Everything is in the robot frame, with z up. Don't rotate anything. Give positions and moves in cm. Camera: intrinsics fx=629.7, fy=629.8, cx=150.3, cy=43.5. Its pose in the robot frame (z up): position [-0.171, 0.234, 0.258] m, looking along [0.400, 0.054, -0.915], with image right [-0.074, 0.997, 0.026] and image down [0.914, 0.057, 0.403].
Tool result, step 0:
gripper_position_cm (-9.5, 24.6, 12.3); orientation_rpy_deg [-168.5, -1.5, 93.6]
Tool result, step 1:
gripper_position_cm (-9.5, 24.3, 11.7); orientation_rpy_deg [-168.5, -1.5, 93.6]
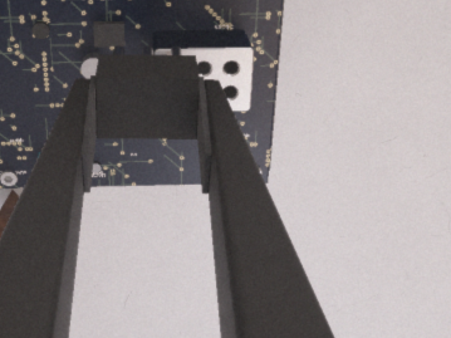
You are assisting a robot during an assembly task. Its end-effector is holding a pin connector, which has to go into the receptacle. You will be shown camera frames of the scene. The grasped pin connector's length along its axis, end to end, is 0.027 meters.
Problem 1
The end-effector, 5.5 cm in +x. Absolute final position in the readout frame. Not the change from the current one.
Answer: (-4.0, 24.3, 11.7)

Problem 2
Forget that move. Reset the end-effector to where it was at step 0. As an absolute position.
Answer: (-9.5, 24.6, 12.3)

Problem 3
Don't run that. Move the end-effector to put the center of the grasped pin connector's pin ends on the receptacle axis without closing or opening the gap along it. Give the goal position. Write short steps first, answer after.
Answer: Now at (-9.5, 24.3, 11.7)
Move by (0.5, 1.7, 0.0)
x: -9.5 + 0.5 = -9.0
y: 24.3 + 1.7 = 26.0
z: 11.7 + 0.0 = 11.7
Answer: (-9.0, 26.0, 11.7)
